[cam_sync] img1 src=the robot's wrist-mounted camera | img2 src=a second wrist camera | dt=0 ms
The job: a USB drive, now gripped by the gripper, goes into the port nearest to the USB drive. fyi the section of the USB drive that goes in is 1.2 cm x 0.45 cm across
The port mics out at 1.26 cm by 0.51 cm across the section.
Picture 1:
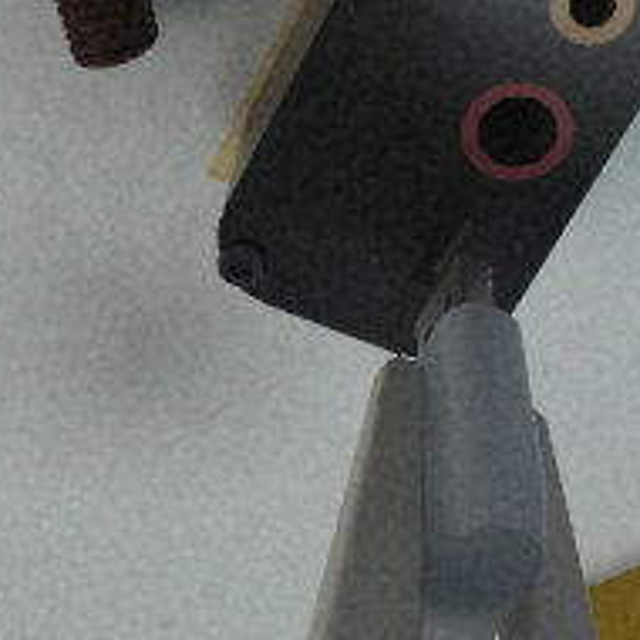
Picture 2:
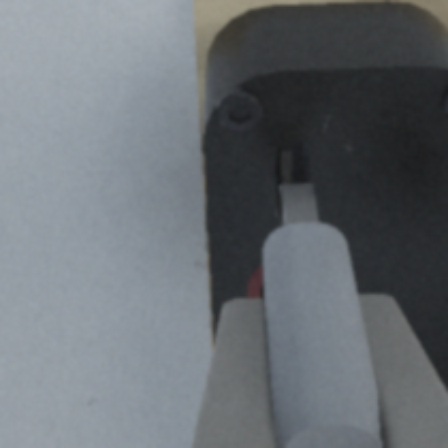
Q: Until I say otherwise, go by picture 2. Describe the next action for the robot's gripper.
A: It's lined up and straight, so slide it straight in.
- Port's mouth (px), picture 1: (447, 249)
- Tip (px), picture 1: (452, 292)
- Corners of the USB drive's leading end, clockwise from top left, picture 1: (458, 250), (489, 262), (446, 334), (415, 322)
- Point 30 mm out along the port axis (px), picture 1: (458, 437)
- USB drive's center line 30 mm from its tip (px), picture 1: (467, 504)
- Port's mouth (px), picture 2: (293, 182)
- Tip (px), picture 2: (297, 219)
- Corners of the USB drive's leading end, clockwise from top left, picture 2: (280, 183), (313, 182), (313, 254), (281, 255)
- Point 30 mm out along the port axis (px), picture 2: (315, 341)
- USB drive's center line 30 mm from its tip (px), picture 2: (321, 407)
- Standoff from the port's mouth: 8.3 mm
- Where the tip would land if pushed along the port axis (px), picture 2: (292, 183)
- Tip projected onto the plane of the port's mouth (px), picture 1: (449, 248)
